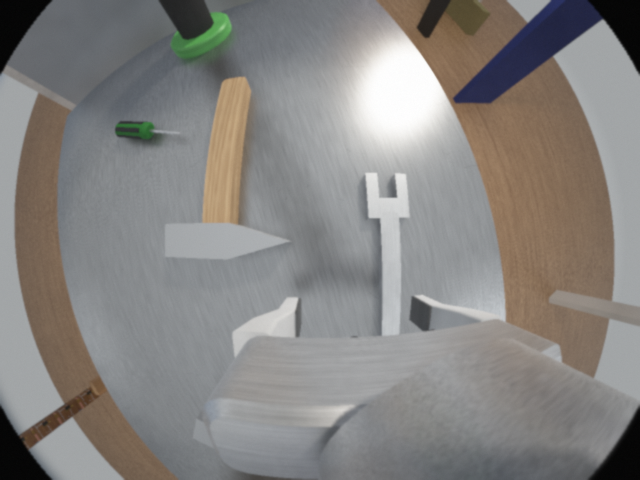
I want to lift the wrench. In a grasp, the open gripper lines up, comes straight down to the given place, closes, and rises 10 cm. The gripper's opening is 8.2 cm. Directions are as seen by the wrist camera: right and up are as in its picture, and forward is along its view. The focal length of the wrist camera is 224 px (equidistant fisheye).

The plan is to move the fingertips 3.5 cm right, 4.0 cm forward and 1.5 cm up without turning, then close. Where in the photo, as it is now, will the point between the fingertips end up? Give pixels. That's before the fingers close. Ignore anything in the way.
(389, 279)

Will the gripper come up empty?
No
